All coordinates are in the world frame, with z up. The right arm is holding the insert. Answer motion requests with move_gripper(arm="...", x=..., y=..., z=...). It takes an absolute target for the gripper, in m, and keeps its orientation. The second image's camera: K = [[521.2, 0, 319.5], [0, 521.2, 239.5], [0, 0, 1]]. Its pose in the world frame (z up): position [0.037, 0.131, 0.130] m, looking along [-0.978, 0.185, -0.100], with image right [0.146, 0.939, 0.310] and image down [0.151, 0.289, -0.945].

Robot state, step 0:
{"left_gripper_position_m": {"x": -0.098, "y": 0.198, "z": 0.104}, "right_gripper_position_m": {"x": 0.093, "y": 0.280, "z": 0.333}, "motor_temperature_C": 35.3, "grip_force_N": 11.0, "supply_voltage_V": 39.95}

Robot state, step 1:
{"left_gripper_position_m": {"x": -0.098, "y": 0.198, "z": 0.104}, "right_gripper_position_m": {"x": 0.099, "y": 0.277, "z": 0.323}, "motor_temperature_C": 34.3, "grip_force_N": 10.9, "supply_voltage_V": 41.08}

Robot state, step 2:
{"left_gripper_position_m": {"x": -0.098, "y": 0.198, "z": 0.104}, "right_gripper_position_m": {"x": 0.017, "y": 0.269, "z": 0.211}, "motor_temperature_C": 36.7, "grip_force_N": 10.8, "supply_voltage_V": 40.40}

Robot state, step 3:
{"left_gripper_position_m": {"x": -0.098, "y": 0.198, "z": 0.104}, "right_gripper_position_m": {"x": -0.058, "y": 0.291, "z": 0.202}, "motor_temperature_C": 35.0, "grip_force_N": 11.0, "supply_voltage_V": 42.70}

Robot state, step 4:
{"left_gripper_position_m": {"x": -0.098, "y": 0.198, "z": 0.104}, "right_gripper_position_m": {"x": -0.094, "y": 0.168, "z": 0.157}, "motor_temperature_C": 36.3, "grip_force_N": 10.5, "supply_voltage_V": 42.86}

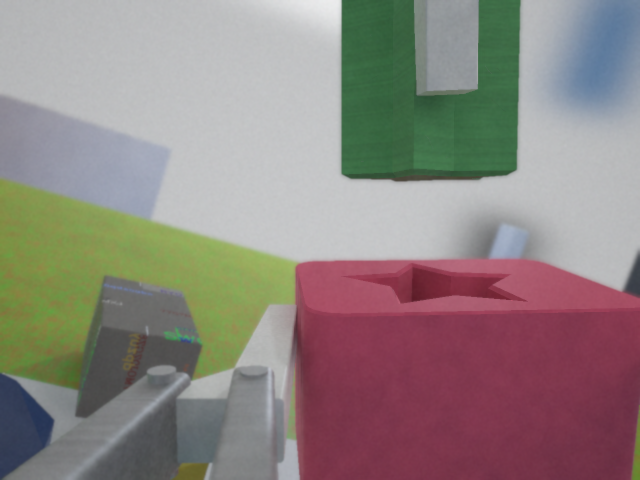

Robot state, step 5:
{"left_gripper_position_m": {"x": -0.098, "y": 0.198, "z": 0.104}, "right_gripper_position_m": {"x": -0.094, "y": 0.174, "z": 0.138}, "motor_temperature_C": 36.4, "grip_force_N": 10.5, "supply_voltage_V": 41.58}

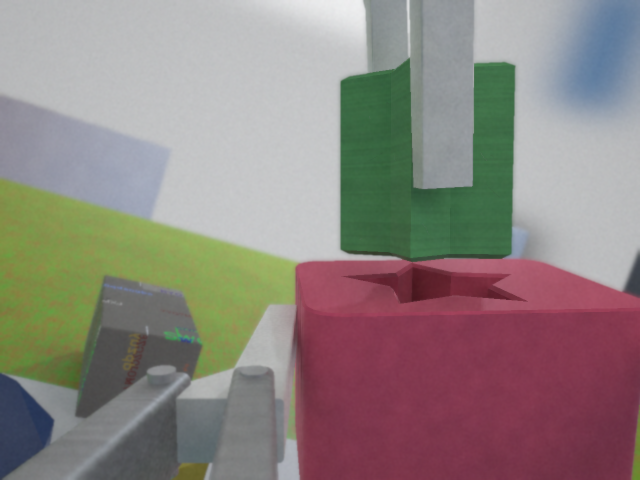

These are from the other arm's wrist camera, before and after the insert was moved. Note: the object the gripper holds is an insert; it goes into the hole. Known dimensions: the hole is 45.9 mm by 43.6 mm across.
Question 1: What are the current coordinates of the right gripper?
{"x": -0.094, "y": 0.174, "z": 0.138}
